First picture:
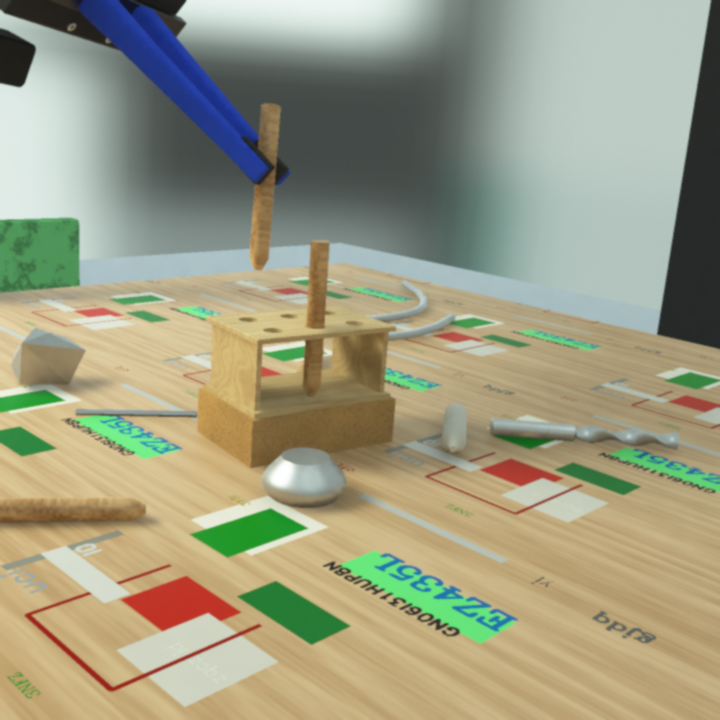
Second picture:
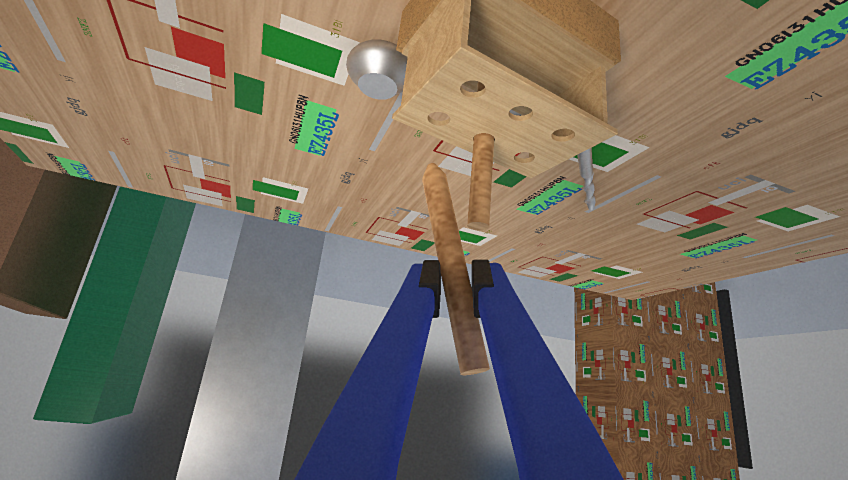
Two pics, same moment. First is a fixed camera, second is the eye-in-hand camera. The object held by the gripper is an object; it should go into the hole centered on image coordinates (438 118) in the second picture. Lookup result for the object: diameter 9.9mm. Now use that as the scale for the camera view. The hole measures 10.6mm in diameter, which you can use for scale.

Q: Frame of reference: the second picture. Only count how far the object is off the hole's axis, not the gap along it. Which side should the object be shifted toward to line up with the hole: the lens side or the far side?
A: the far side
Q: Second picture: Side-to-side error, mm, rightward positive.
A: -0.9 mm
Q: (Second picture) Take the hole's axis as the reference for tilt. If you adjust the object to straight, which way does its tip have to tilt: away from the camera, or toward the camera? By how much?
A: Toward the camera, 7 degrees
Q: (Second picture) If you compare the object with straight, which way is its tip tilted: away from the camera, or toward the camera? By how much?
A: Away from the camera, 7 degrees
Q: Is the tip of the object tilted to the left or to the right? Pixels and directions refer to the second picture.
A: The tip is tilted to the left.
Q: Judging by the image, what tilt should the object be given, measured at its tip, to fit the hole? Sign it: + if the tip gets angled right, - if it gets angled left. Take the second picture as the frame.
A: 15°
